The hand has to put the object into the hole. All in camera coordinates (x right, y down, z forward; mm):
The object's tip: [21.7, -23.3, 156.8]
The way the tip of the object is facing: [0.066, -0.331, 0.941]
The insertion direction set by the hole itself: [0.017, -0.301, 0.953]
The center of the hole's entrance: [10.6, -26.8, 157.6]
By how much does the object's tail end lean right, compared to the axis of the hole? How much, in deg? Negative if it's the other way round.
-3

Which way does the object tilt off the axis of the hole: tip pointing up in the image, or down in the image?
Up

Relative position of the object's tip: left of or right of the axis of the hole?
Right

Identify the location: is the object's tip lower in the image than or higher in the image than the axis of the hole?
Lower
